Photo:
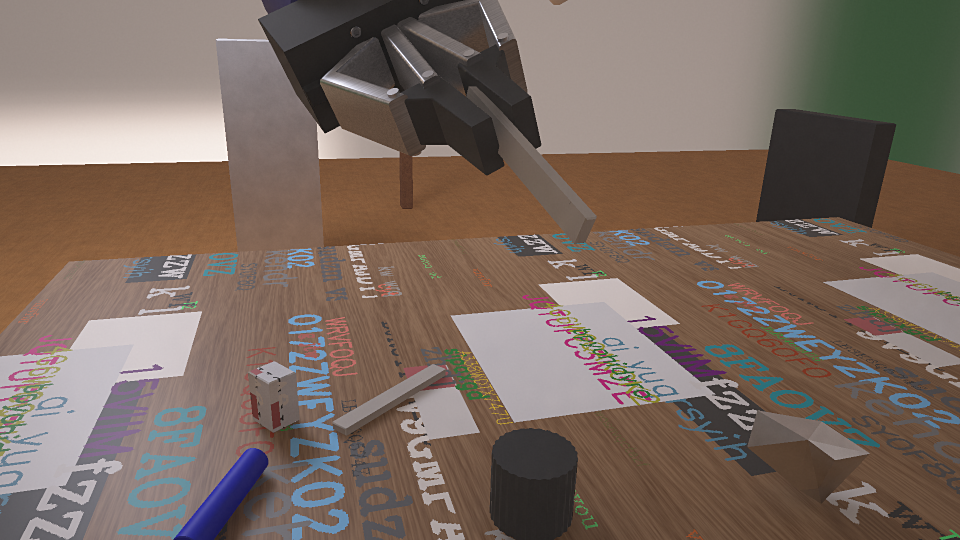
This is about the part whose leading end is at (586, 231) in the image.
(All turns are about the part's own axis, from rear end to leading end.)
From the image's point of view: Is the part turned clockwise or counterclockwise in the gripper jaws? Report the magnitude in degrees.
Clockwise, 28 degrees
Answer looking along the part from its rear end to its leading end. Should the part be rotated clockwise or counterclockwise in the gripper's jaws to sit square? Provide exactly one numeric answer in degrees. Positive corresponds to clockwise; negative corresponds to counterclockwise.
28
